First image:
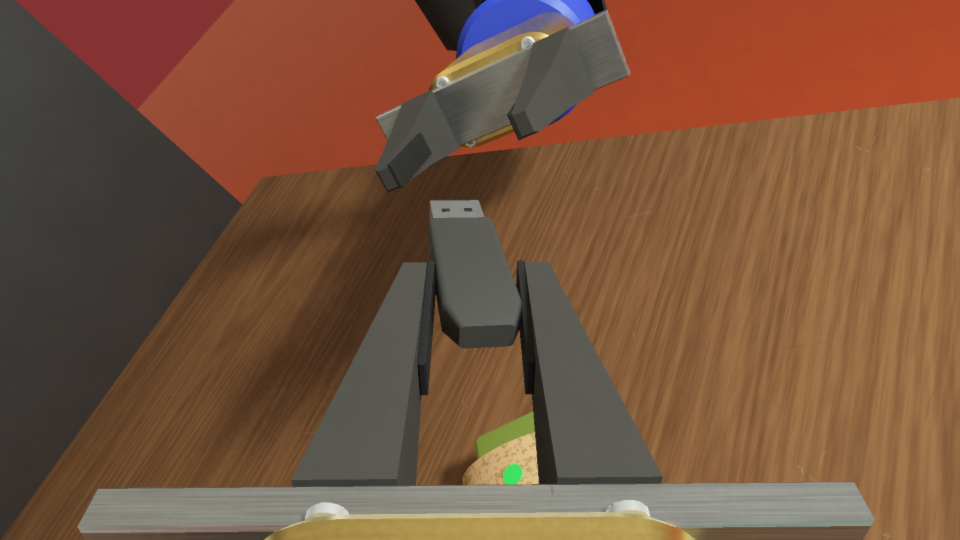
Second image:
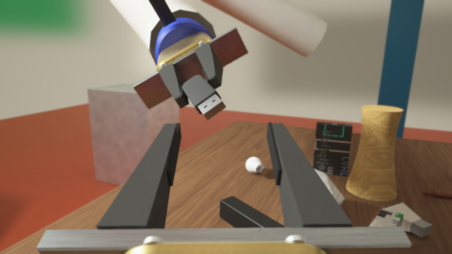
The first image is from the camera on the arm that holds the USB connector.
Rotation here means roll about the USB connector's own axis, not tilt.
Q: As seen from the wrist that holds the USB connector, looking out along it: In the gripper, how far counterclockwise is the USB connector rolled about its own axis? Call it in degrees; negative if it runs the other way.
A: -3
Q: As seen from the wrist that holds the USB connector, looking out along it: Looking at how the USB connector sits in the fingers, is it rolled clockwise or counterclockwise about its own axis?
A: clockwise
